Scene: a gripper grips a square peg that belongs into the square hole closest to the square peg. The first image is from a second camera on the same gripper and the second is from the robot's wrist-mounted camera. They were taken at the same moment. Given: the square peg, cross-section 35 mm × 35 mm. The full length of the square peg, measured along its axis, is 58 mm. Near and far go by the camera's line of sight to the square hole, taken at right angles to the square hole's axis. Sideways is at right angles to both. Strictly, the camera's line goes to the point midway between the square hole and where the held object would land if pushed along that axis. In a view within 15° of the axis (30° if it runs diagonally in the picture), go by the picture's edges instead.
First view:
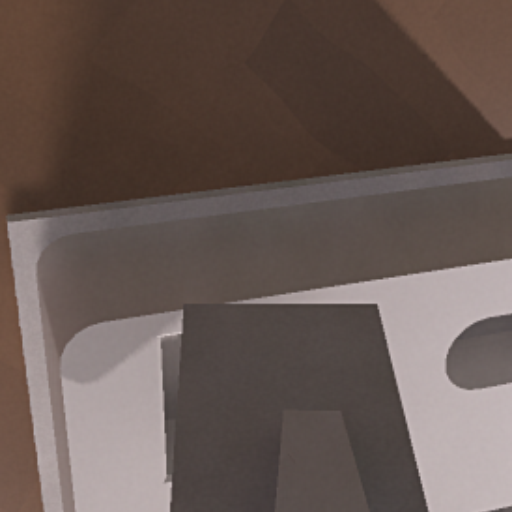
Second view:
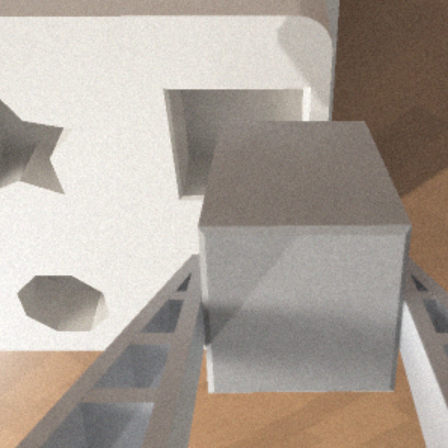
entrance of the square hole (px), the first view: (248, 397)
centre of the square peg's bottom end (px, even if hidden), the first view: (278, 379)
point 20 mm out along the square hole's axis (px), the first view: (278, 457)
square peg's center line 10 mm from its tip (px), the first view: (280, 411)
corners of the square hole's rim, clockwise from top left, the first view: (161, 339), (331, 312), (323, 447), (167, 478)
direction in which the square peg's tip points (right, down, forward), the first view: [-0.04, -0.51, 0.86]
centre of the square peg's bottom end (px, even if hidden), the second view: (292, 185)
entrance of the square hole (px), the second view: (239, 148)
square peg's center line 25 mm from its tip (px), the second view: (295, 230)
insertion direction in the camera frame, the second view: [0.00, -0.68, 0.74]
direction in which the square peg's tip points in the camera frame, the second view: [-0.01, -0.45, 0.89]
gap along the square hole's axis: 14.3 mm
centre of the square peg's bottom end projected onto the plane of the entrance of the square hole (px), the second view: (291, 152)
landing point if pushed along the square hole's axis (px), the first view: (255, 339)
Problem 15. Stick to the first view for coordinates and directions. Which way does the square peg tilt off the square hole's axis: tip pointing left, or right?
right
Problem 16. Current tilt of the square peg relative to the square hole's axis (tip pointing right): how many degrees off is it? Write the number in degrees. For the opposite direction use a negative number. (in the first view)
14.2
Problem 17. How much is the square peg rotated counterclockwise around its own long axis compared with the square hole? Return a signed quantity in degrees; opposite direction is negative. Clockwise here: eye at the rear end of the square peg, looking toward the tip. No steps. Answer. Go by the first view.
-0.2
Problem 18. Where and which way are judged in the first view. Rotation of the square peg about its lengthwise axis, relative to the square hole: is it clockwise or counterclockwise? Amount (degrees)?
0.2° clockwise
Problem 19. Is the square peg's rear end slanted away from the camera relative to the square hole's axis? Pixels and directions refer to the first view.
no
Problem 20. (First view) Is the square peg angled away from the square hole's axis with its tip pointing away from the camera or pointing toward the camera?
away
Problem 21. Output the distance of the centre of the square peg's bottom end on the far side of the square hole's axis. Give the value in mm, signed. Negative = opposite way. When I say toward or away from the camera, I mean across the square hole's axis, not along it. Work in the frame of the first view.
-12.3
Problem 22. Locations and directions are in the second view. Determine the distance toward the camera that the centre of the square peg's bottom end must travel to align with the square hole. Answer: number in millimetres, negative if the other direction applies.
1.1
